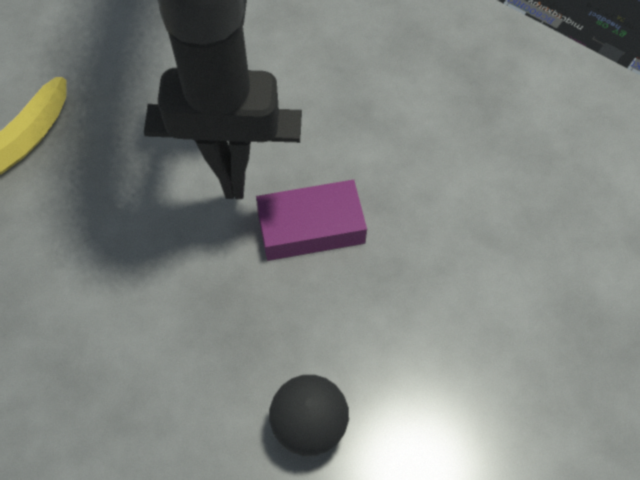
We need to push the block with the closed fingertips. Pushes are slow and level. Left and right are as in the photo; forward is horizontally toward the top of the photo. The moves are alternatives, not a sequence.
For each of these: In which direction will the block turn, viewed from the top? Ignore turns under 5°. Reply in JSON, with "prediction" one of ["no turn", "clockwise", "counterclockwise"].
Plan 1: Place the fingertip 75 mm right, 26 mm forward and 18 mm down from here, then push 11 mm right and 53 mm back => {"prediction": "clockwise"}
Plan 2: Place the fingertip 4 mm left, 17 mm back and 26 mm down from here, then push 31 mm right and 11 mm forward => {"prediction": "clockwise"}
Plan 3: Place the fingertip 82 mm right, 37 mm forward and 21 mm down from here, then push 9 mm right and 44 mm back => {"prediction": "clockwise"}
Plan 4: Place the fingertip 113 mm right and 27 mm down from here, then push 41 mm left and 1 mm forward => {"prediction": "counterclockwise"}
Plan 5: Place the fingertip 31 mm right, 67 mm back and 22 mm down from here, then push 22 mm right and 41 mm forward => {"prediction": "clockwise"}
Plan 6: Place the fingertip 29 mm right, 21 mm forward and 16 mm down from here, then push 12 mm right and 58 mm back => {"prediction": "counterclockwise"}
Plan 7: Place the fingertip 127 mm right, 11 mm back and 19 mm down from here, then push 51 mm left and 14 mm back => {"prediction": "clockwise"}
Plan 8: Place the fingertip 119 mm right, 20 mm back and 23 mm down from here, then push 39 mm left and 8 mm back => {"prediction": "clockwise"}
